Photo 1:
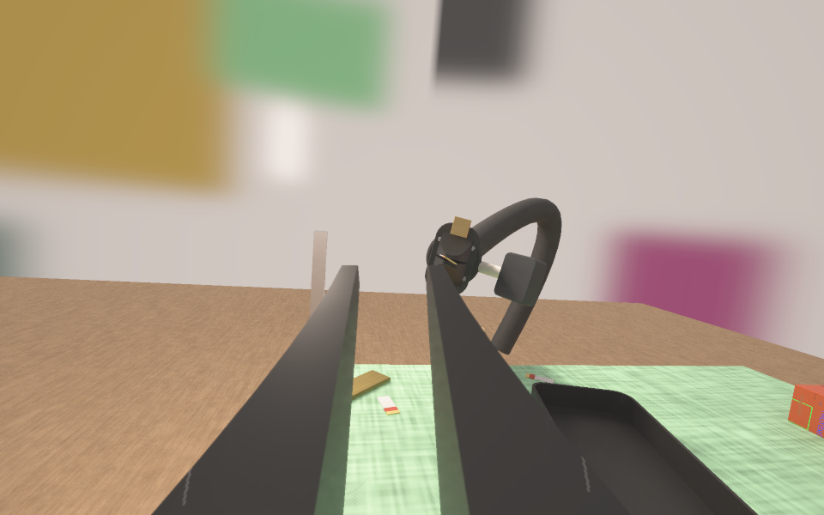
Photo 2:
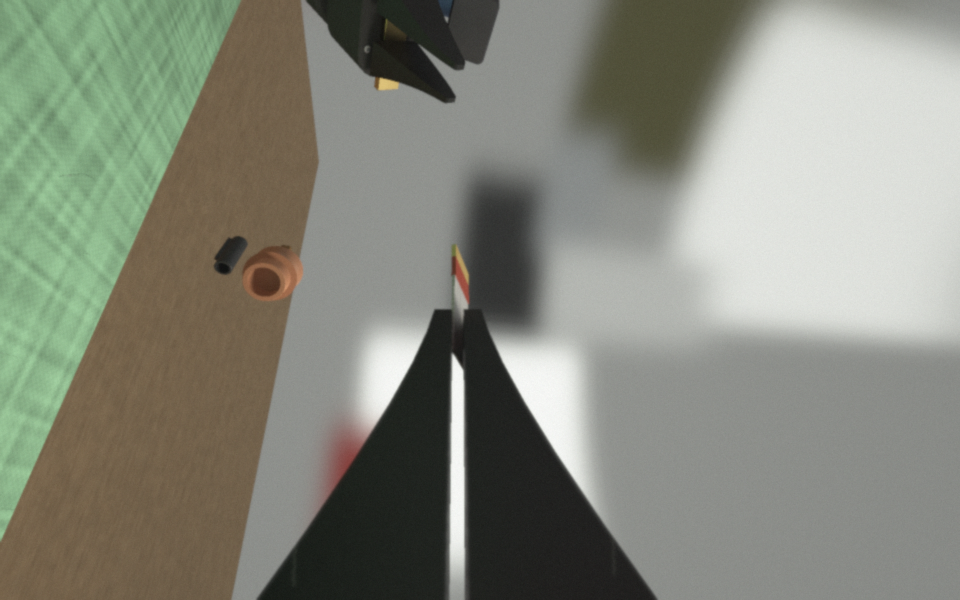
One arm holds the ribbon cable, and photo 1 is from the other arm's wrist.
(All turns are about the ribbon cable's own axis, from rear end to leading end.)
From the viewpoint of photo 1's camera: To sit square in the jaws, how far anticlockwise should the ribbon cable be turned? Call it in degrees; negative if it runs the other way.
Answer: +16
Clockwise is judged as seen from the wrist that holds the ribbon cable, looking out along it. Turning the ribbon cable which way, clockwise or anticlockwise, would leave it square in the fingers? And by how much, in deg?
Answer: 16° clockwise
